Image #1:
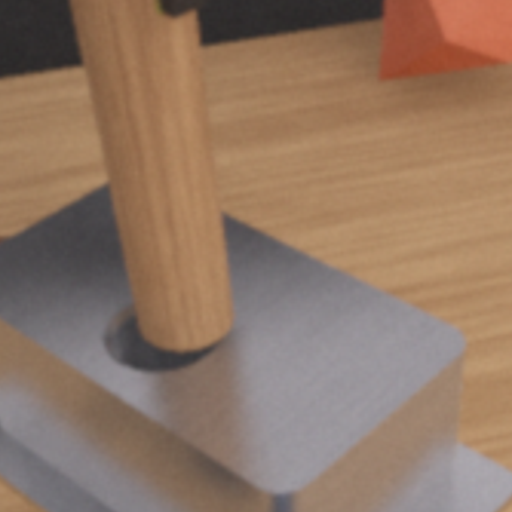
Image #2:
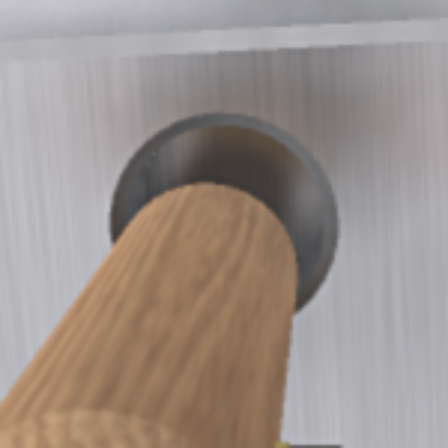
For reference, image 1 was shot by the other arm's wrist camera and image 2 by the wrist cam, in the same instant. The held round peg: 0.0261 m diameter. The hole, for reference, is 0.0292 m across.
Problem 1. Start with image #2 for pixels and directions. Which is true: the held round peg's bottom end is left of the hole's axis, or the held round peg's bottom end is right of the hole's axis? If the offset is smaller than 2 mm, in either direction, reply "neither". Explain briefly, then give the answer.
Tip at (207, 270), hole at (224, 227)
Gap along the axis ≈ 0.2 mm
Pushed straight in, it lands at (207, 270)
Its miss has a component of 17.2 px left
Scale that way ≈ 6.9 px/mm
Offset = 17.2 / 6.9 = 2.5 mm
=> left
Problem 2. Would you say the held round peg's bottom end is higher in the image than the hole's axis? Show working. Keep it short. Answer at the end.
Tip at (207, 270), hole at (224, 227)
Gap along the axis ≈ 0.2 mm
Pushed straight in, it lands at (207, 270)
Its miss has a component of 43.4 px down in the image
Scale that way ≈ 6.76 px/mm
Offset = 43.4 / 6.76 = 6.4 mm
=> no
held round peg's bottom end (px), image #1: (187, 324)
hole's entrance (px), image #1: (163, 332)
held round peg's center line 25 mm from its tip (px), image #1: (174, 248)
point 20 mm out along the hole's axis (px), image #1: (152, 272)
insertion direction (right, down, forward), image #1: [0.04, 0.68, 0.73]
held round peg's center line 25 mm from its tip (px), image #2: (192, 310)
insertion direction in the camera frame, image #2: [-0.02, -0.23, 0.97]
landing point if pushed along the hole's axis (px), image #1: (187, 324)
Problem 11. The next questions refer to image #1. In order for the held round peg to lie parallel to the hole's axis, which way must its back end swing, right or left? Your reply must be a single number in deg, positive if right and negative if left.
0
